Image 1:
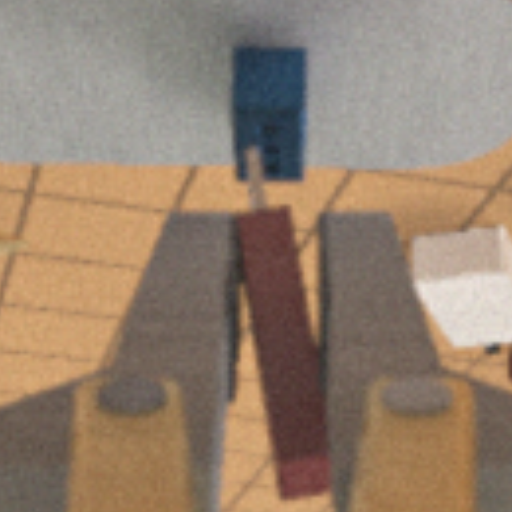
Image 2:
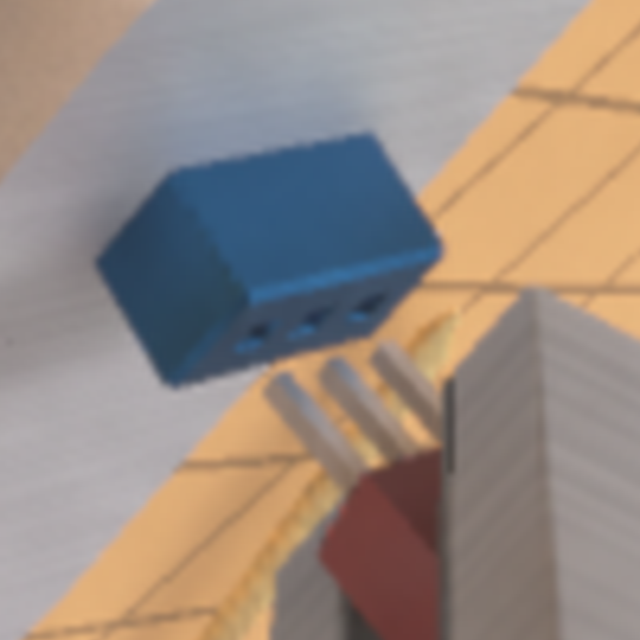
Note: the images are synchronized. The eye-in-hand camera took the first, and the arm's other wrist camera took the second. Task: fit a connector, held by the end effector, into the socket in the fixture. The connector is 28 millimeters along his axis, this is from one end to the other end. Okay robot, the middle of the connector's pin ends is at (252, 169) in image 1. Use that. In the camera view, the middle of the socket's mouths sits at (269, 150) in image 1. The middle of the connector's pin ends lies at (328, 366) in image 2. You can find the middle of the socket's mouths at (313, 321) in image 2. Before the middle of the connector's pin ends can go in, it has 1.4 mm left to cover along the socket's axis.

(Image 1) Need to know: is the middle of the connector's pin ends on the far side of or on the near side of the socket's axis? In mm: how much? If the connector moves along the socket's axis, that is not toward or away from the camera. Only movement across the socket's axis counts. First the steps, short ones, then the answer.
Image 1: tip at (252, 169), socket at (269, 150)
Image 2: tip at (328, 366), socket at (313, 321)
Let g be the gap along the axis, d the offset away from image 1's camera, and s the offset to the right in image 1
s ≈ -1.4 mm
In image 1 it looks 1.8 mm out along the axis: 0.88 g + 0.48 d = 1.8
In image 2 it looks -0.4 mm across the axis (right is positive): 0.61 d + 0.79 s = -0.4
Solving: g = 1.4 mm, d = 1.2 mm
Answer: Far side, 1.2 mm
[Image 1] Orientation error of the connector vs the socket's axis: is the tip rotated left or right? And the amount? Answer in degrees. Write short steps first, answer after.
Tip at (252, 169)
20 mm back along its center line: (289, 383)
If it were straight, that would be at (244, 384)
The difference has a component of 45.1 px right
At about 12.14 px/mm, that's 45.1 / 12.14 = 3.7 mm
Its back end leans asin(3.7 / 20) = 11° that way, so its tip points left
Answer: Left, 11 degrees
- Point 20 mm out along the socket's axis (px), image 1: (262, 364)
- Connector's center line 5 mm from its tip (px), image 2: (402, 452)
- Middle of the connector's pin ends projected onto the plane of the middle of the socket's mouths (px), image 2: (311, 338)
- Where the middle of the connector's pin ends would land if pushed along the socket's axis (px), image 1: (252, 155)
